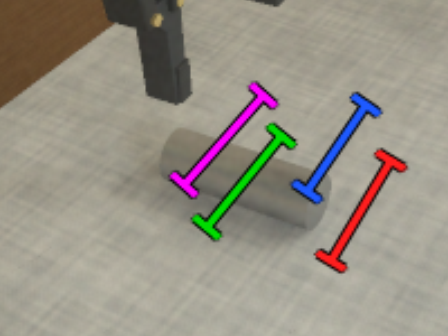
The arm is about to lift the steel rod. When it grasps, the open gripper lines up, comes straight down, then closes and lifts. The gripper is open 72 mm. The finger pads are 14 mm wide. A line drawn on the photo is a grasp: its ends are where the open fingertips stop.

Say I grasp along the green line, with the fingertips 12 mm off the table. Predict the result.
It's held firmly, and lifts cleanly.
